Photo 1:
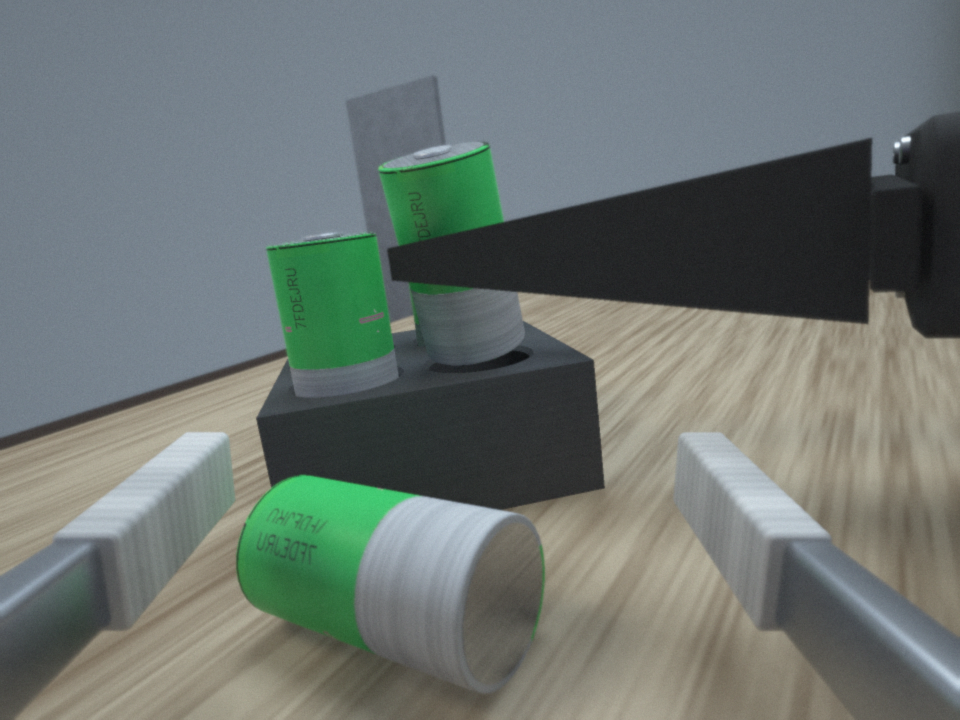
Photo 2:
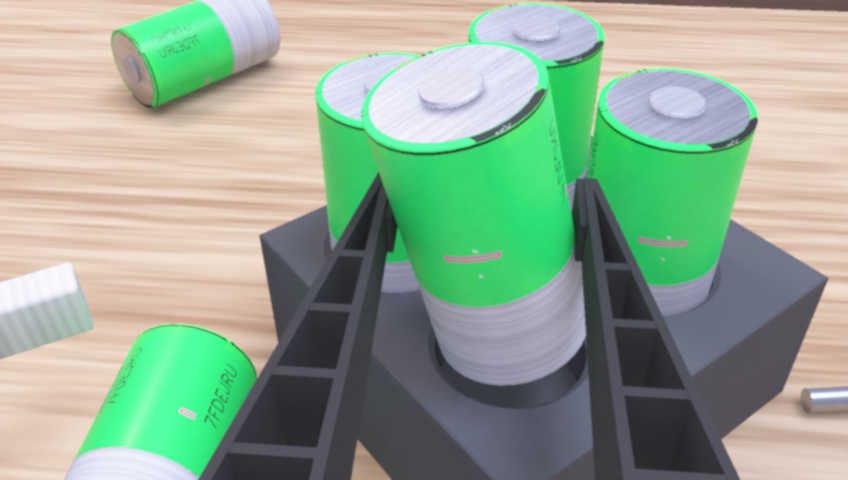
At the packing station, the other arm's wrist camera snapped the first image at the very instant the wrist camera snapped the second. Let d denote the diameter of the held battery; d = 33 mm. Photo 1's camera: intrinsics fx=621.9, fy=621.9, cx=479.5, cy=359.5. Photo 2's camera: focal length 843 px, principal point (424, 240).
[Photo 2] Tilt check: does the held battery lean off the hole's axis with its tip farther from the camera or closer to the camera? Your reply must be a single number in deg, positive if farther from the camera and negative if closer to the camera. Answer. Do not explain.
3
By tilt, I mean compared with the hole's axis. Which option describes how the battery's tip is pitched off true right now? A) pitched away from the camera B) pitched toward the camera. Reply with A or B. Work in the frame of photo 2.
A
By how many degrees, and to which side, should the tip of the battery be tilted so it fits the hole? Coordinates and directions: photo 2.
13° to the left
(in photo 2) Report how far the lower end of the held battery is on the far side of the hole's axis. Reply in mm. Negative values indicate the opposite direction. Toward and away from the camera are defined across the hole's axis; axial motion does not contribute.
0.2
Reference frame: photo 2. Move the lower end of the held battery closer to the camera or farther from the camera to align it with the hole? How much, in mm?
0.2 mm closer
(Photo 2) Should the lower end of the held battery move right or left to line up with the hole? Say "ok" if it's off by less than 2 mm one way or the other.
ok
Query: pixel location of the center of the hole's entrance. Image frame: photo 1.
(478, 357)
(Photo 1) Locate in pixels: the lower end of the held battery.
(476, 342)
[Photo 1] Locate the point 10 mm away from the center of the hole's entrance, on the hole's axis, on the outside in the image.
(474, 328)
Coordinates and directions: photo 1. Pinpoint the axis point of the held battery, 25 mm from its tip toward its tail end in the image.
(459, 271)
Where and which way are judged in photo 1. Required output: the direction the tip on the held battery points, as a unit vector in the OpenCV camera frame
[0.20, 0.88, 0.43]
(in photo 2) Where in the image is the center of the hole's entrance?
(510, 342)
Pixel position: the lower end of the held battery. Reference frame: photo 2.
(512, 325)
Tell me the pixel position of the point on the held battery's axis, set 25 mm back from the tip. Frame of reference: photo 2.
(490, 242)
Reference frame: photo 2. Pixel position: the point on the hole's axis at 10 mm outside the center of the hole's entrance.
(513, 310)
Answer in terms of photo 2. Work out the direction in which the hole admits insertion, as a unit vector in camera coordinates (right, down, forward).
[0.01, 0.76, 0.65]
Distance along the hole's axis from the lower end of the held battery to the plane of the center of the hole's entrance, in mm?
5.2 mm
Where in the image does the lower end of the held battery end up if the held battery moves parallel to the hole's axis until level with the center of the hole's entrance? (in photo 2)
(510, 342)
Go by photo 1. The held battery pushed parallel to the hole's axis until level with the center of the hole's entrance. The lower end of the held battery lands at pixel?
(478, 357)
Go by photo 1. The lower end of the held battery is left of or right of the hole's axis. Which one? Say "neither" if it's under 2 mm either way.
neither
